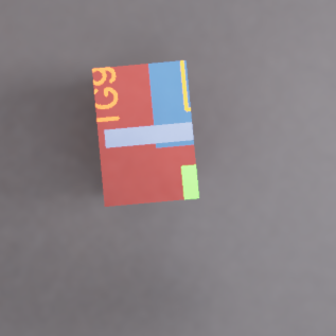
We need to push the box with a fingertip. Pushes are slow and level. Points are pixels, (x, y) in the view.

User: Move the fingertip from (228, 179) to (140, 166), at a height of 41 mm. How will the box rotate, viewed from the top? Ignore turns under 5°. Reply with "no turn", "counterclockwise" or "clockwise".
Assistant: clockwise
